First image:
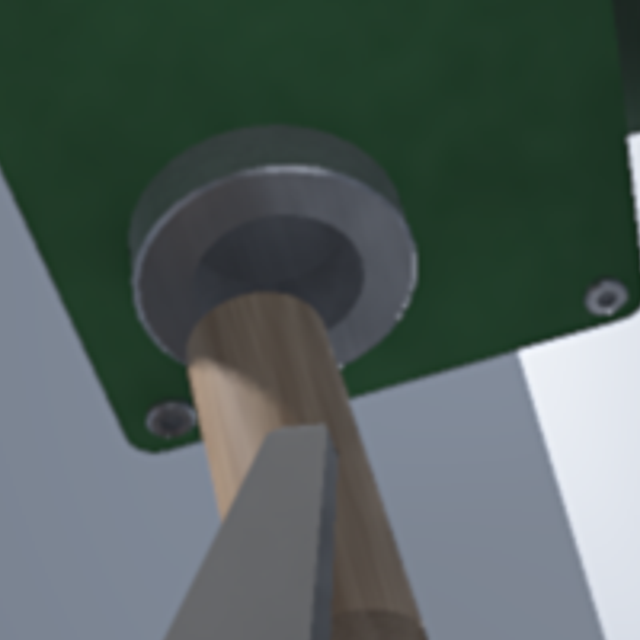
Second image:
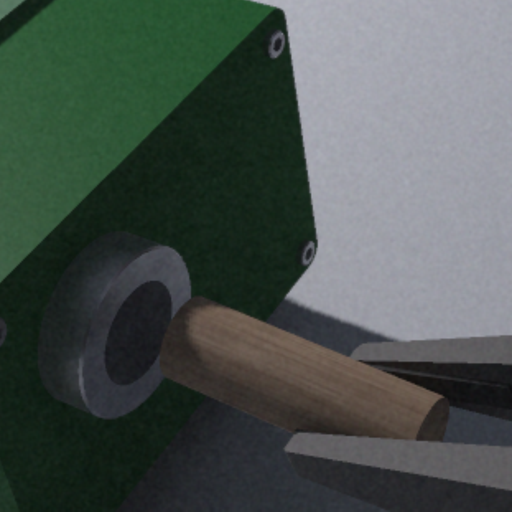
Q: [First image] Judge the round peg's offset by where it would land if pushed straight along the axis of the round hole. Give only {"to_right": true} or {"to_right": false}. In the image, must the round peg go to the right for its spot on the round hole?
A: {"to_right": true}

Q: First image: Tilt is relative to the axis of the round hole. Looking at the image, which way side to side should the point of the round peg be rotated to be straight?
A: Right

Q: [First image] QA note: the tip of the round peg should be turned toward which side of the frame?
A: Right

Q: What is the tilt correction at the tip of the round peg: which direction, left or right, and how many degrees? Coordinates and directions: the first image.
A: Right, 3°
